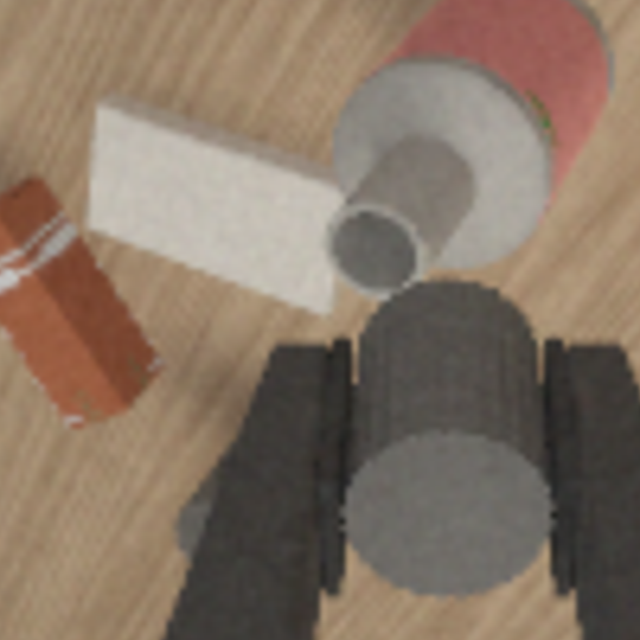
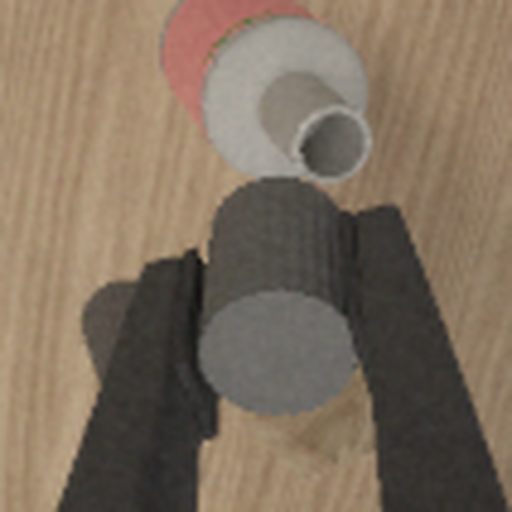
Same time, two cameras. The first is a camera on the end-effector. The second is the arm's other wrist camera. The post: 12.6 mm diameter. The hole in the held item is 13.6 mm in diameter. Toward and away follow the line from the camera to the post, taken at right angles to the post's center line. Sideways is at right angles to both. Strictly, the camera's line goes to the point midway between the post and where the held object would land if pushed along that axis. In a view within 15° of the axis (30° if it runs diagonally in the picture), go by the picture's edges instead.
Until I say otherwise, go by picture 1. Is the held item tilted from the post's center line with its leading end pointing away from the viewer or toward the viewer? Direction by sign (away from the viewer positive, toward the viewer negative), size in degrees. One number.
+11

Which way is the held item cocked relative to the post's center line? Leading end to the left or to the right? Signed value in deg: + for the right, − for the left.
-15

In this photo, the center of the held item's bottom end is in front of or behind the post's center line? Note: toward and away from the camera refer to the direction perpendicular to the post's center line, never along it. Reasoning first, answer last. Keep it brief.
Picture 1: leading end at (448, 356), post at (374, 252)
Picture 2: leading end at (278, 235), post at (333, 145)
Let g be the gap along the axis, d the offset away from picture 1's camera, and s the offset to the right in picture 1
s ≈ 12.8 mm
In picture 1 it looks 3.9 mm out along the axis: 0.59 g + 0.81 d - 0.05 s = 3.9
In picture 2 it looks 3.4 mm out along the axis: 0.47 g - 0.5 d - 0.73 s = 3.4
Solving: g = 18.6 mm, d = -8.0 mm
Final answer: in front
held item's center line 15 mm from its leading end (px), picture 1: (448, 441)
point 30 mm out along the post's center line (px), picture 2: (412, 223)
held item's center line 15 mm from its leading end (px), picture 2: (278, 299)
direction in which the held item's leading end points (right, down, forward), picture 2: [0.00, -0.47, 0.88]
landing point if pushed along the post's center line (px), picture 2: (241, 186)
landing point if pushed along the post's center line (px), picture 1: (500, 269)

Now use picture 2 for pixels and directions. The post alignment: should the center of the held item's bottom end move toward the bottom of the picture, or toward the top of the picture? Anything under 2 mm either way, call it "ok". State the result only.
up
